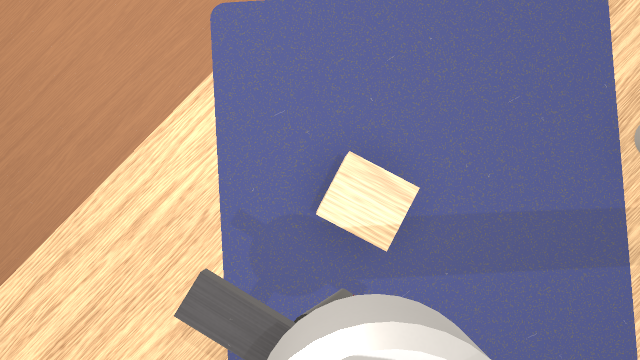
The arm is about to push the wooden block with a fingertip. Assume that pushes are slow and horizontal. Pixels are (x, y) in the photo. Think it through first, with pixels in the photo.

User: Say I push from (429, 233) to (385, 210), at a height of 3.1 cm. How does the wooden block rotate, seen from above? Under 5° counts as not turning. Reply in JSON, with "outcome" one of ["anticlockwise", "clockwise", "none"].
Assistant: Center of mass: (364, 200)
Looking along the push, its line passes 0.1 cm right of the center of mass.
That leaves almost no lever to turn it.
Answer: {"outcome": "none"}
